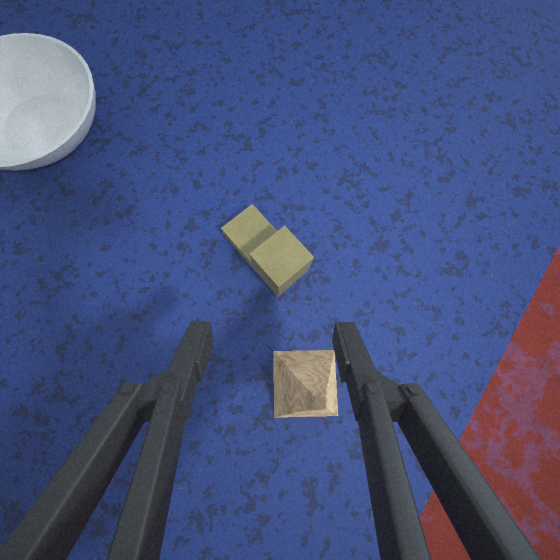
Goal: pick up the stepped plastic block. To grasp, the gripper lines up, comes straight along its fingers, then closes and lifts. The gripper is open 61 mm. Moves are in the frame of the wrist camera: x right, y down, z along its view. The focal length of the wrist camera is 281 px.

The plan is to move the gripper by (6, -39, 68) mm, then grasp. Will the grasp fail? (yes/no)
no
